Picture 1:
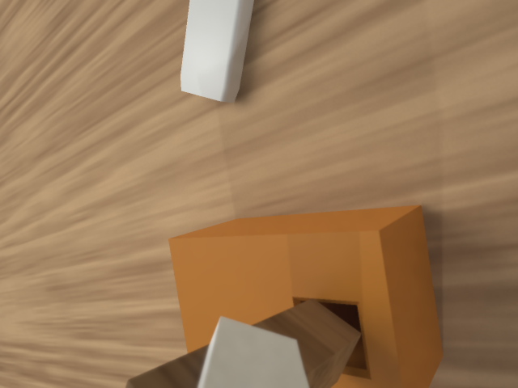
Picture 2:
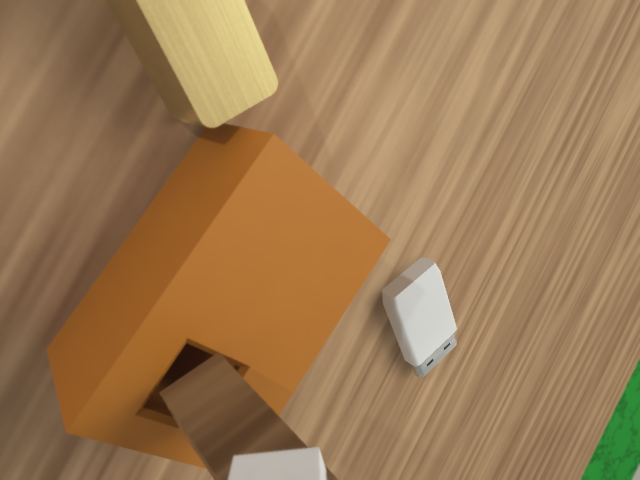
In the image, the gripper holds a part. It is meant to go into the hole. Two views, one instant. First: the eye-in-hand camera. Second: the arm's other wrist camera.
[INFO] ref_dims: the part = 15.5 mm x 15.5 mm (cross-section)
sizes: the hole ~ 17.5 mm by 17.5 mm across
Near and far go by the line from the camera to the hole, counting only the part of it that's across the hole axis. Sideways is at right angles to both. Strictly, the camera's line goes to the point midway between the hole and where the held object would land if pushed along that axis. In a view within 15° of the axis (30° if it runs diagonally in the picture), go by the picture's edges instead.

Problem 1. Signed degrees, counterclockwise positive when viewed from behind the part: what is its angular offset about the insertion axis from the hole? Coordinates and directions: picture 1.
-31
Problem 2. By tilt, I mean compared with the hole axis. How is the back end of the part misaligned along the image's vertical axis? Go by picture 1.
Tilted up
